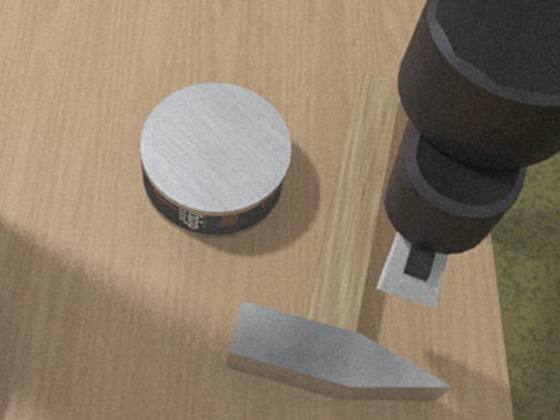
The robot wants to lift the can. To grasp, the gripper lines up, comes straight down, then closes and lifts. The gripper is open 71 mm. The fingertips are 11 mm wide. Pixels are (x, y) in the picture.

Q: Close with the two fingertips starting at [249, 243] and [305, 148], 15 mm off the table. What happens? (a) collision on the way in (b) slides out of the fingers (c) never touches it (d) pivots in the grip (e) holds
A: b
